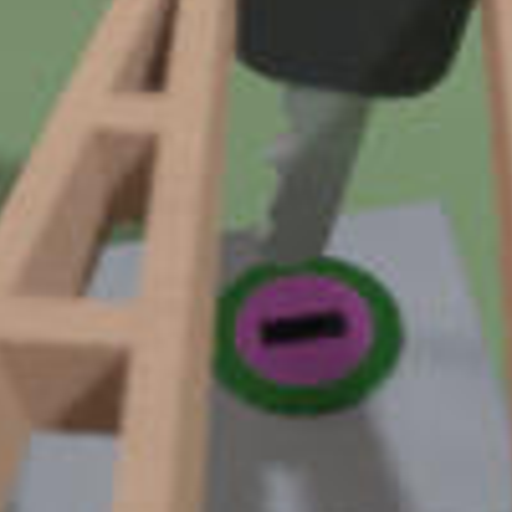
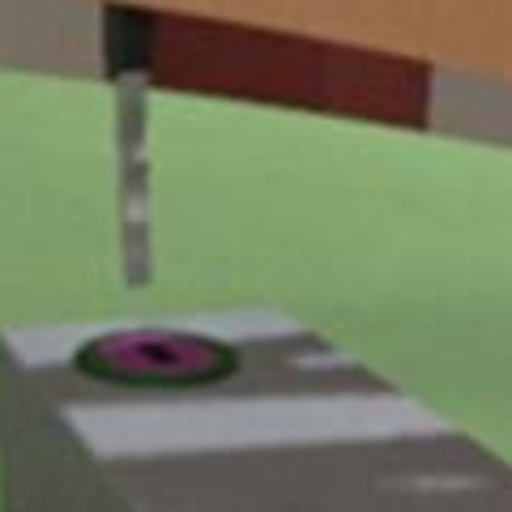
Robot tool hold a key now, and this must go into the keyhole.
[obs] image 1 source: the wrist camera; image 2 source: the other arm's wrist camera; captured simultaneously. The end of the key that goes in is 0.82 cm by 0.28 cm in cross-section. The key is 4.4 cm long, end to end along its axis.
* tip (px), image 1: (279, 255)
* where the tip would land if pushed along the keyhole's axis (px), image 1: (284, 307)
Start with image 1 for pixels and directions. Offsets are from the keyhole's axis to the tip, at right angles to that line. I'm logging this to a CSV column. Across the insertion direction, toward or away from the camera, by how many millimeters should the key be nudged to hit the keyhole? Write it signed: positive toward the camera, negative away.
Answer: 2.9
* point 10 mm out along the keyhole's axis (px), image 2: (158, 273)
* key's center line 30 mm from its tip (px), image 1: (342, 33)
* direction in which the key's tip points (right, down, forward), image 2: [0.04, 0.97, 0.22]
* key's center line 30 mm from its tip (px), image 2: (128, 35)
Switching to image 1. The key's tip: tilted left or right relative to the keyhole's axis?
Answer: left
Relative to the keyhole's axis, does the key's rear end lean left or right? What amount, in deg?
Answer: right, 13.7°
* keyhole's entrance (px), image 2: (156, 352)
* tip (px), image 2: (138, 286)
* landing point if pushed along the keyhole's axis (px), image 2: (136, 358)
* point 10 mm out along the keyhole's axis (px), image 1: (298, 270)
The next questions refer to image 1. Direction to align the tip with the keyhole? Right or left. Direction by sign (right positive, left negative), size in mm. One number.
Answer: 1.8
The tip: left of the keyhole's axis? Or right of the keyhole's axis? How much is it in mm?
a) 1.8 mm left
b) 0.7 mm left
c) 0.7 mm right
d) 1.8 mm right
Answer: a
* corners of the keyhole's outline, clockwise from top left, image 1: (258, 321), (343, 308), (349, 335), (263, 348)
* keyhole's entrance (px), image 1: (303, 328)
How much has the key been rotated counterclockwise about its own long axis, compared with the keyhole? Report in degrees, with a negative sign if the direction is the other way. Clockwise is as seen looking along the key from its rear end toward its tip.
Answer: -10.6
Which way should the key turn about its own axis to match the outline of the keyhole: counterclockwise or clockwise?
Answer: counterclockwise
